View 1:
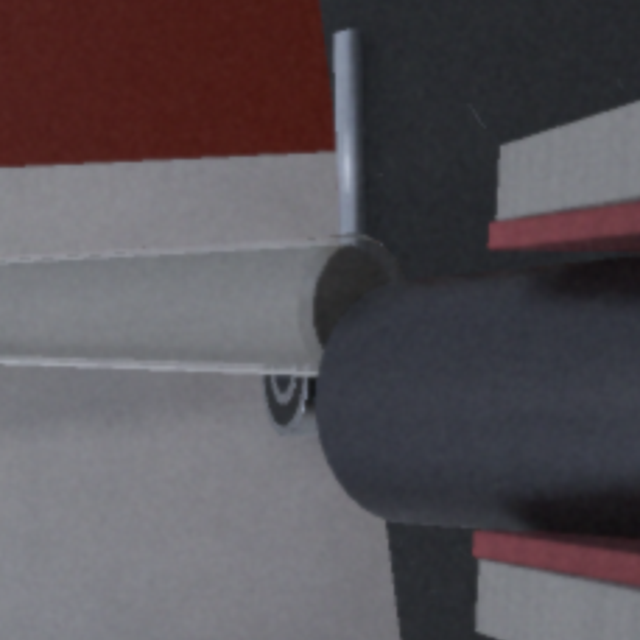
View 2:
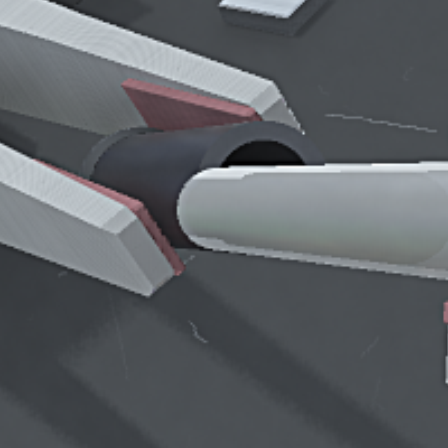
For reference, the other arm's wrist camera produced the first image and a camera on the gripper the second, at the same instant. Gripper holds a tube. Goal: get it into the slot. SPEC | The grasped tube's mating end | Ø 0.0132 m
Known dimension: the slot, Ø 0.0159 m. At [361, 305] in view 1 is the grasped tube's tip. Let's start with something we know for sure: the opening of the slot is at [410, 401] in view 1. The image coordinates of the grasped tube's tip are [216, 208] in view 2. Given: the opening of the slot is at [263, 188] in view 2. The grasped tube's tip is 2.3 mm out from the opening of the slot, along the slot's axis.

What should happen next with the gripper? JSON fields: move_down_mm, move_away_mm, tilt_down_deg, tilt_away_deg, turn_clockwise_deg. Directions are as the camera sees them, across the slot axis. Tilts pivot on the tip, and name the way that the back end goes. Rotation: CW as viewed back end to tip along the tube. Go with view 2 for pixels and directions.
{"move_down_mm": -3.3, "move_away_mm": 8.8, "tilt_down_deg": -1, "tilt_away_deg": 4, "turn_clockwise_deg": 0}
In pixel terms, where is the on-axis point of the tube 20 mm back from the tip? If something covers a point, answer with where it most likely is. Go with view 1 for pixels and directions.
[182, 307]
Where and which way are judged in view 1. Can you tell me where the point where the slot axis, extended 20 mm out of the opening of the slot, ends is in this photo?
[229, 405]
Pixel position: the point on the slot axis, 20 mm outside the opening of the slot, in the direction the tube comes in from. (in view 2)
[342, 187]
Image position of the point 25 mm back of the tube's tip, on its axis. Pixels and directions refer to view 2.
[299, 212]
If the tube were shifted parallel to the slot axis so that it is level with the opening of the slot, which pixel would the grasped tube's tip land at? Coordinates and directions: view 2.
[209, 208]
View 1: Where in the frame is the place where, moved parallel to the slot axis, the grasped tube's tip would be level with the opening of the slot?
[383, 303]
